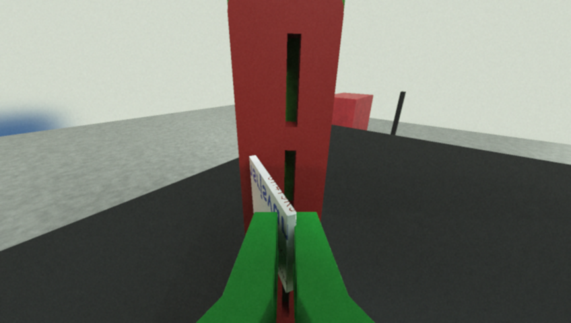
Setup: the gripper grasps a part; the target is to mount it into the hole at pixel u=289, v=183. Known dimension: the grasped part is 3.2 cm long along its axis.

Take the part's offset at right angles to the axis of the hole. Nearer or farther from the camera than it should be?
farther
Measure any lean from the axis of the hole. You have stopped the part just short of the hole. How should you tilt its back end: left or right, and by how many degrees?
Left, 22°
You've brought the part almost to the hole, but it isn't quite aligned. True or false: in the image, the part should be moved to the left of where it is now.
False
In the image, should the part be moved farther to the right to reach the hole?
Yes
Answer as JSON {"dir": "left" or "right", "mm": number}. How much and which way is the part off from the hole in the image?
{"dir": "left", "mm": 12.3}
